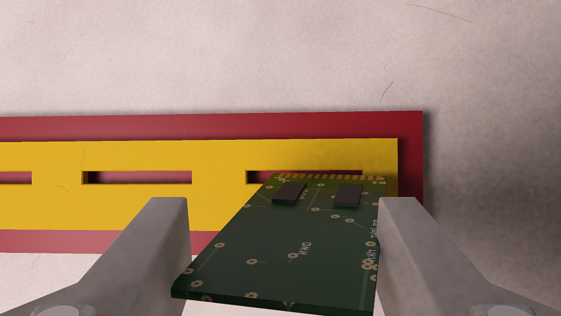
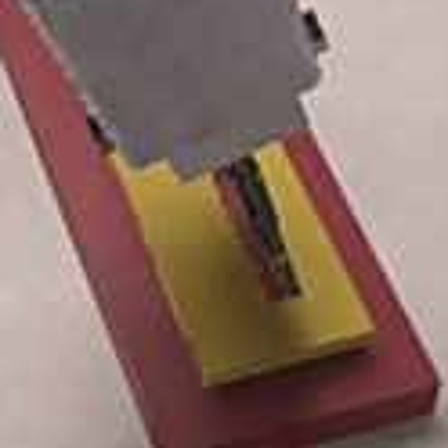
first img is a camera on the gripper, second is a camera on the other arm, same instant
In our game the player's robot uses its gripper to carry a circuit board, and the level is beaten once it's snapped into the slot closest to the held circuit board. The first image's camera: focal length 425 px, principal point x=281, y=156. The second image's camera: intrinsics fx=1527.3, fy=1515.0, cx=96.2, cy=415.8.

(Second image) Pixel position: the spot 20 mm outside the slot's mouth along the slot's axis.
x=253, y=127
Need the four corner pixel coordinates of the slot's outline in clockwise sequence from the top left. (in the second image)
x=196, y=143, x=219, y=137, x=294, y=295, x=270, y=301
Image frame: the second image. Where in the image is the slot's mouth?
x=243, y=216
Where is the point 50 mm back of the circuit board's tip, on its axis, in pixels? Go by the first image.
x=279, y=273
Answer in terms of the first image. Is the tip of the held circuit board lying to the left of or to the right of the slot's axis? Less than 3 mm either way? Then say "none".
Right
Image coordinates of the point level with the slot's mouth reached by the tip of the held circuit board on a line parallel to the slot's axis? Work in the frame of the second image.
x=260, y=248
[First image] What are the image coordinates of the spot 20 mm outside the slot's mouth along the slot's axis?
x=301, y=179
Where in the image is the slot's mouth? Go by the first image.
x=304, y=177
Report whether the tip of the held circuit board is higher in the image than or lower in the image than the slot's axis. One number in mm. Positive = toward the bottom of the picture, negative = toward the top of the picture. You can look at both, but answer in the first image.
-0.2
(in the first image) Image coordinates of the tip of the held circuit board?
x=328, y=176
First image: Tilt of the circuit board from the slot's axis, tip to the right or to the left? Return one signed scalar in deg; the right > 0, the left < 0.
11
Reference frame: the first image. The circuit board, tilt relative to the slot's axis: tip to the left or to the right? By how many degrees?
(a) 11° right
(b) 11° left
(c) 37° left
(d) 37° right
a
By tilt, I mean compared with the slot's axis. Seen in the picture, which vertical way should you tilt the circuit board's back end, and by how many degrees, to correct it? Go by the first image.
Up, 16°
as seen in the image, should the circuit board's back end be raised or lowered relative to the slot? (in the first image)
it should be raised.
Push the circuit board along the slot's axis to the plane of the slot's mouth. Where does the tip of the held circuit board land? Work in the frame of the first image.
x=327, y=176
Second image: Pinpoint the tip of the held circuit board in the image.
x=262, y=231
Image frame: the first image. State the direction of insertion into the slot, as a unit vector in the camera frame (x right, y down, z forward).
[0.08, 0.01, 1.00]
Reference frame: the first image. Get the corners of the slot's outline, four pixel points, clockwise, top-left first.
x=246, y=170, x=363, y=170, x=363, y=183, x=246, y=183
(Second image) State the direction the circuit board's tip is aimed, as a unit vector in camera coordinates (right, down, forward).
[0.34, 0.57, 0.75]
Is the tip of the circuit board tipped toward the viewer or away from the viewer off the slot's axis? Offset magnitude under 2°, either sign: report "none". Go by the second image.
Toward
